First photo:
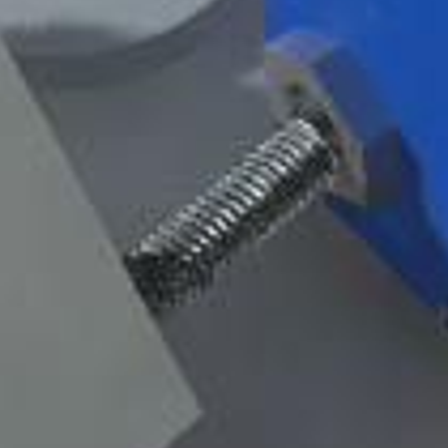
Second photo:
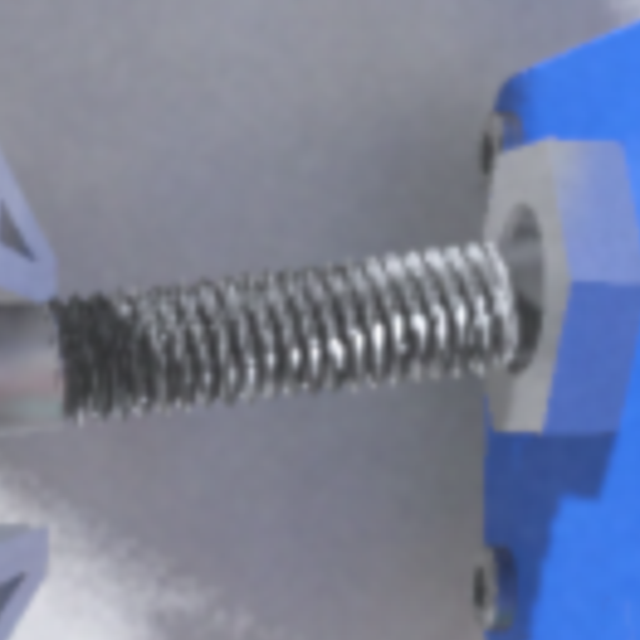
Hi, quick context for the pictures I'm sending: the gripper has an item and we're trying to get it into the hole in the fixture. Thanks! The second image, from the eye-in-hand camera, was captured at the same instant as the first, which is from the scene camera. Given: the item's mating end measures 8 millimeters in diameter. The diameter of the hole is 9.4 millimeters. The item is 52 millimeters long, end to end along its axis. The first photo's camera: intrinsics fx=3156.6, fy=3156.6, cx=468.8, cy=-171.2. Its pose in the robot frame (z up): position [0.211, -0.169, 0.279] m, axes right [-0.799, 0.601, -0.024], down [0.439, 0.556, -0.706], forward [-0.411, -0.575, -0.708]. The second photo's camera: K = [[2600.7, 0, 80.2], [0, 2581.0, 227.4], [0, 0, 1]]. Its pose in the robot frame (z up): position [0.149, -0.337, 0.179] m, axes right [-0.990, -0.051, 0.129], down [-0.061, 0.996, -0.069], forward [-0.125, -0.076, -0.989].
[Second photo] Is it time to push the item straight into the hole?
No. Swing the item's tail end 9 degrees up in the image, pivoting on its tip. Shift the item 1.1 mm up in the image and 1.9 mm closer to the camera. Then push it straight in.
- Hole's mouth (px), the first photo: (314, 127)
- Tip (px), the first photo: (315, 148)
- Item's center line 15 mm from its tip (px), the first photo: (209, 235)
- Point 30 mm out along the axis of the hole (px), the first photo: (67, 278)
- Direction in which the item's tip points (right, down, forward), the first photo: [0.68, -0.53, 0.51]
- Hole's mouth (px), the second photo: (518, 289)
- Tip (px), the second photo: (497, 306)
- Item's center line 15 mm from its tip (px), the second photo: (253, 337)
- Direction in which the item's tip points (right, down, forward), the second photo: [0.98, -0.12, 0.14]
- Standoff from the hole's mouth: 0.7 mm
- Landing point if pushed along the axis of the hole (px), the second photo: (508, 306)
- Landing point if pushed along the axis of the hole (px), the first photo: (321, 145)
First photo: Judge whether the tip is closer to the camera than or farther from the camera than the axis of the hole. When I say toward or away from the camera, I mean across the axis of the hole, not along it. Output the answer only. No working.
Farther
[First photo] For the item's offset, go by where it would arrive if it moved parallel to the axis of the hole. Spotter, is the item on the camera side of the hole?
No
